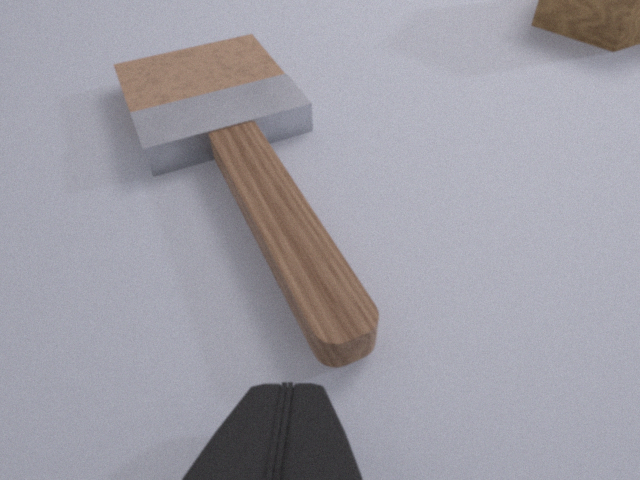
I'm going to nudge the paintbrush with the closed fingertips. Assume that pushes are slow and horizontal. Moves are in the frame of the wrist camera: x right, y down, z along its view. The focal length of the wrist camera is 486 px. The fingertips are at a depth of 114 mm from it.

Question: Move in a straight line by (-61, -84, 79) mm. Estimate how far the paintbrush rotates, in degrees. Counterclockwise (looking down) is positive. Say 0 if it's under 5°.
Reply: -20

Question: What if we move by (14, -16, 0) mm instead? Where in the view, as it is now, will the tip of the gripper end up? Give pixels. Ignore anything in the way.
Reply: (346, 320)
